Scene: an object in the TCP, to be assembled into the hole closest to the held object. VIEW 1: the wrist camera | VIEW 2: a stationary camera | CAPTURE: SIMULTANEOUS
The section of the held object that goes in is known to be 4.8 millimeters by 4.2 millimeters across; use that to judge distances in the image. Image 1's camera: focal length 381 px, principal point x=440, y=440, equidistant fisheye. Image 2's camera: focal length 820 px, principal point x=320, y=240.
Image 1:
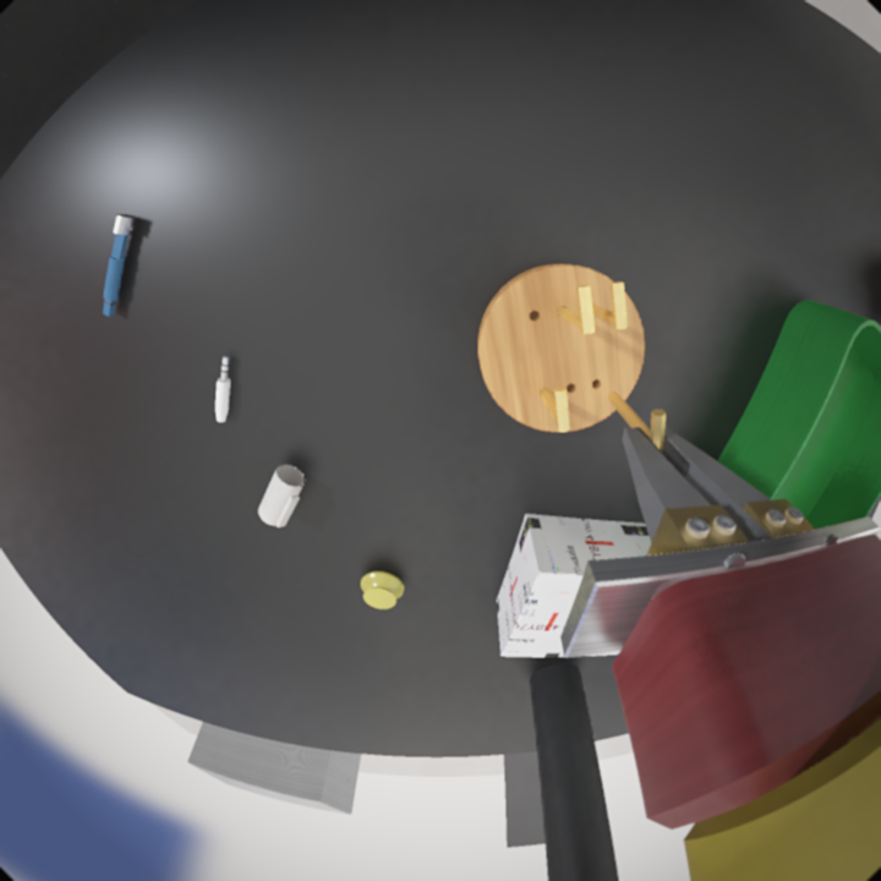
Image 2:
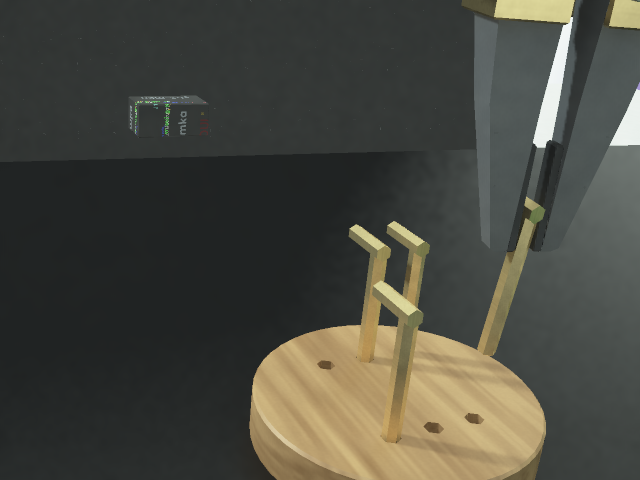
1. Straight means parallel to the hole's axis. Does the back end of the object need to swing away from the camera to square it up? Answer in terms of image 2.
Yes
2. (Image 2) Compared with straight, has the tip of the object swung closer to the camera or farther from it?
farther
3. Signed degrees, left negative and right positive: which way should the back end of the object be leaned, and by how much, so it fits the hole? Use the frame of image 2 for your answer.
-5.4°
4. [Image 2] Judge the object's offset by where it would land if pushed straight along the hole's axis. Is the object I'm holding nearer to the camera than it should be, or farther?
It's farther than it should be.
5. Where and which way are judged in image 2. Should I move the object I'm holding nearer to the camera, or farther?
I should move it nearer.
